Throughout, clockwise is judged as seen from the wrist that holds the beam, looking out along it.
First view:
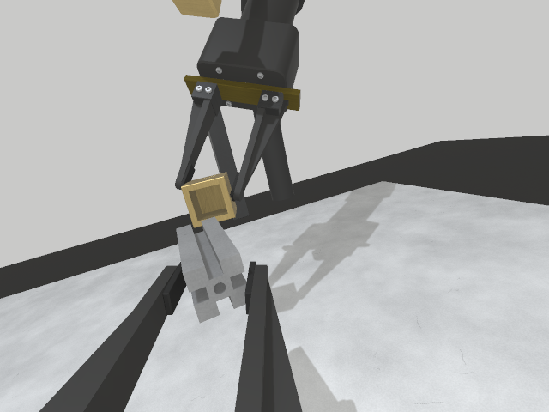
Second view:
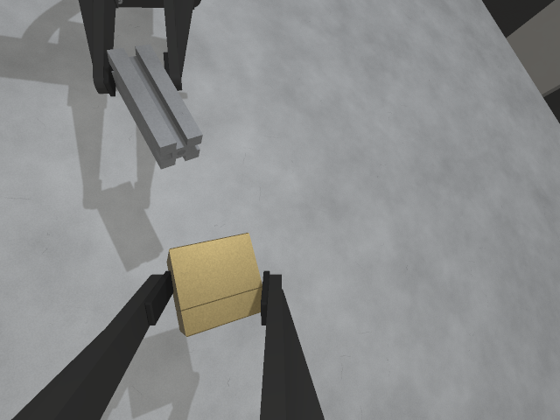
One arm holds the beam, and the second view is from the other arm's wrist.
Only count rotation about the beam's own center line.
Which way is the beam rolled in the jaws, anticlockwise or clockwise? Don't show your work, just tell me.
Anticlockwise
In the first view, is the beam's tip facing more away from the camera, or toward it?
Away
